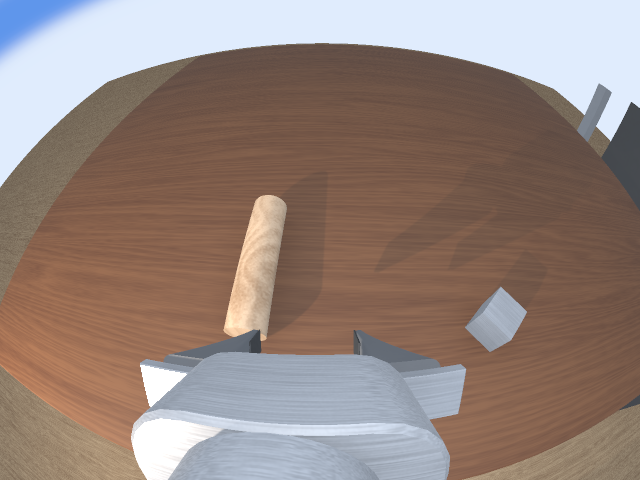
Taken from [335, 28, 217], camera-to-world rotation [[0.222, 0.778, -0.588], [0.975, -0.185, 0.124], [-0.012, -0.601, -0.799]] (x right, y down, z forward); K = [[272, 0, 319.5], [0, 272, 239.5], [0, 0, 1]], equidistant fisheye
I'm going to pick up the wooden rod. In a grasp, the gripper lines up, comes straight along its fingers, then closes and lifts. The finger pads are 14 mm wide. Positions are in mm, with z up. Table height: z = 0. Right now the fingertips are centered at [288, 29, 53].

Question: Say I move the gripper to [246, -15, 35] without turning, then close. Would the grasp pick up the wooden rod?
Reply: No.

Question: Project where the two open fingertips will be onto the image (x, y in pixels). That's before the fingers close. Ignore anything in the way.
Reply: [205, 303] and [277, 306]

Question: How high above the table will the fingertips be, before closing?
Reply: 35 mm
